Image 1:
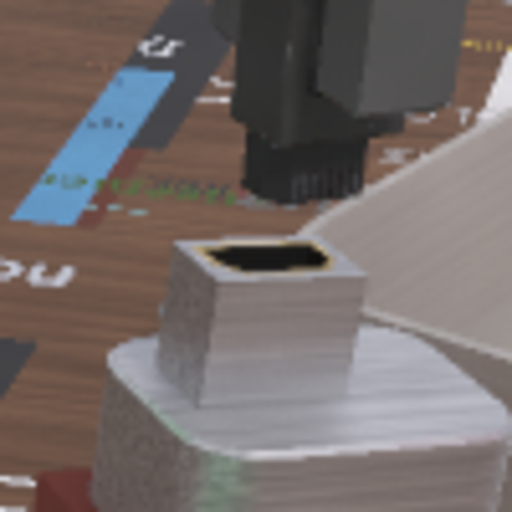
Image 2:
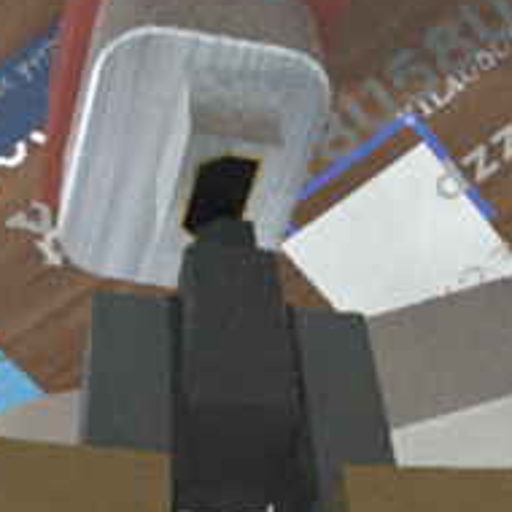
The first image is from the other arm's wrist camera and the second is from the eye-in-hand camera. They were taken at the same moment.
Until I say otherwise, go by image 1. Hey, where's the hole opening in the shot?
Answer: (270, 258)
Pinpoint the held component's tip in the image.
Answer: (308, 191)
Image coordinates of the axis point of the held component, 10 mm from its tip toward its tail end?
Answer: (318, 110)
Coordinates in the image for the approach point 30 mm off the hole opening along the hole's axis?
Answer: (311, 13)
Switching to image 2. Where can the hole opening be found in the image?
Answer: (218, 200)
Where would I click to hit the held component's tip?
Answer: (216, 262)
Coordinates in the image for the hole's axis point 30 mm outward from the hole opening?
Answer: (227, 357)
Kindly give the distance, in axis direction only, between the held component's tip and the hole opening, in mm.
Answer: 8.2 mm
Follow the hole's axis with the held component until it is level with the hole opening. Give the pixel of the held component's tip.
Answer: (214, 223)
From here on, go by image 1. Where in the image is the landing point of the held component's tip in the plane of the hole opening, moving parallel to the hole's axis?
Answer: (297, 255)
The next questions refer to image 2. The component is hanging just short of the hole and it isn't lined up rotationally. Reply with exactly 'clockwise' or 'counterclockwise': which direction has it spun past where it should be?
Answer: counterclockwise
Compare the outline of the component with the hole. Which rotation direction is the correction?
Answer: Clockwise
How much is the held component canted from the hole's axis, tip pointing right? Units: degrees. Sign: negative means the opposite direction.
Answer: -0.9
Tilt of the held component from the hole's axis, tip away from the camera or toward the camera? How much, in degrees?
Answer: away, 2.9°
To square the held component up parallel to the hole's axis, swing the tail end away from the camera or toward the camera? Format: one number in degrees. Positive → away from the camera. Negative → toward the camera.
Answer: 2.9
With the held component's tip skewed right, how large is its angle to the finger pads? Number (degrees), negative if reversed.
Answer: 0.0
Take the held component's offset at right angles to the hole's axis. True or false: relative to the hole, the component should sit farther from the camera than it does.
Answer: False
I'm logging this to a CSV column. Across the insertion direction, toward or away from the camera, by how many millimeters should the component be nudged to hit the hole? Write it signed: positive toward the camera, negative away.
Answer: 3.9
